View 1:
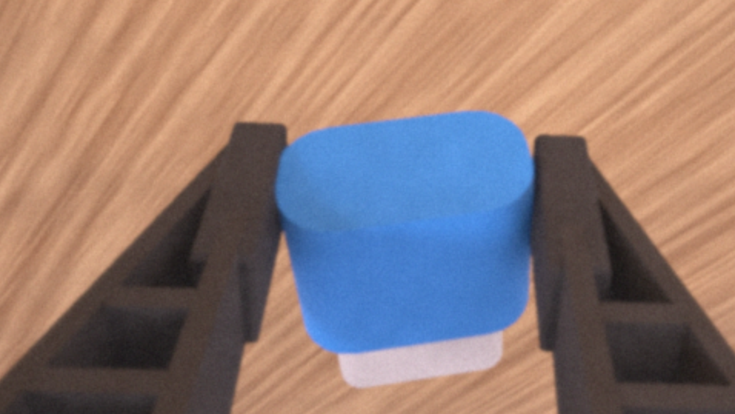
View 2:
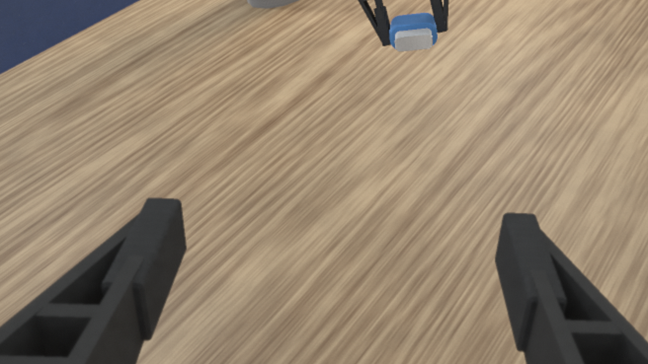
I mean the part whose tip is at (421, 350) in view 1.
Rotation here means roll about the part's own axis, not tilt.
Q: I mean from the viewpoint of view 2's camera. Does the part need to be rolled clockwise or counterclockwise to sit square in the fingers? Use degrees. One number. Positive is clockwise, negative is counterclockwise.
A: -9
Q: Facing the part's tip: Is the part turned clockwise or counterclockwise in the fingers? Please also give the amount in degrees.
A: 9 deg clockwise
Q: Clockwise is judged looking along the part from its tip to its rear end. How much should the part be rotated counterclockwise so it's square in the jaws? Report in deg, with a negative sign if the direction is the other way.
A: 9
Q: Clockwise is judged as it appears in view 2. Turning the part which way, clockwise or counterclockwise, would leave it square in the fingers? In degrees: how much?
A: 9 deg counterclockwise
